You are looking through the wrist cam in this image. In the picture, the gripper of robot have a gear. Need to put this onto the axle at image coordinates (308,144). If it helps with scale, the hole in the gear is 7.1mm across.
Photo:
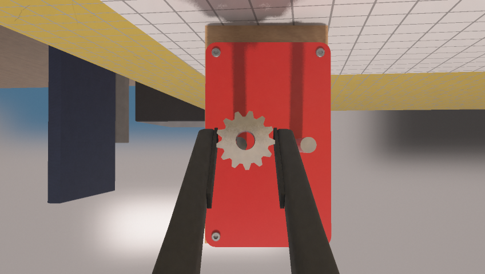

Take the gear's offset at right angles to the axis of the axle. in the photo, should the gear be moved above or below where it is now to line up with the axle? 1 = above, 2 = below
2
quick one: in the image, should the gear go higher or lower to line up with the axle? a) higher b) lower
b
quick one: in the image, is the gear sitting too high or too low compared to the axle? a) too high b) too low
a
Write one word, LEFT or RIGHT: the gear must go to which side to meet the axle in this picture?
RIGHT
